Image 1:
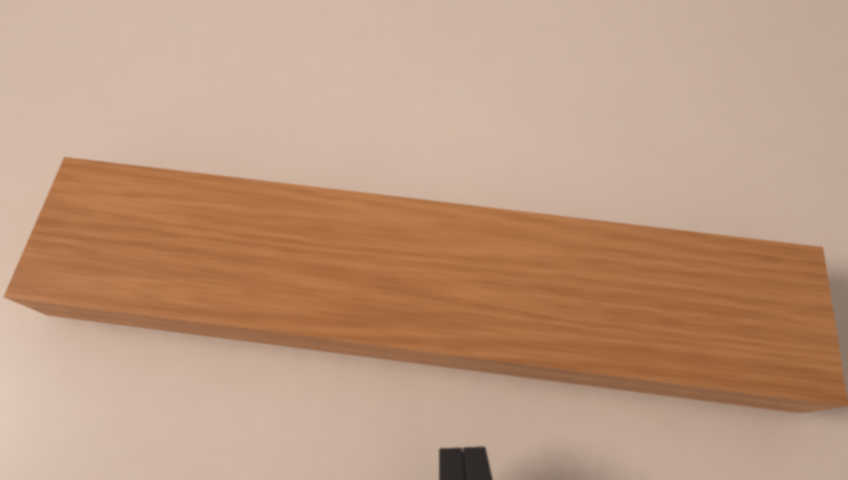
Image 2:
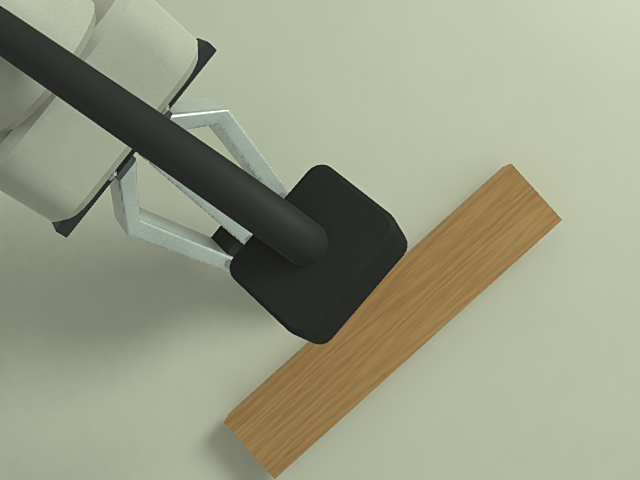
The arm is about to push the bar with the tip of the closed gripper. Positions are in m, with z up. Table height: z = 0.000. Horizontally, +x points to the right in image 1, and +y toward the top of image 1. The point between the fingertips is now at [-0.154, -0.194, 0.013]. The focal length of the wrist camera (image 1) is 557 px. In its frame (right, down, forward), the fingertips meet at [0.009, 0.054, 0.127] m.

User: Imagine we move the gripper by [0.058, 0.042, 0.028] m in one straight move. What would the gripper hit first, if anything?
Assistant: Nothing

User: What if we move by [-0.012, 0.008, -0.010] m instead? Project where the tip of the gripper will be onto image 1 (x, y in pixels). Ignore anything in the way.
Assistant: [411, 445]
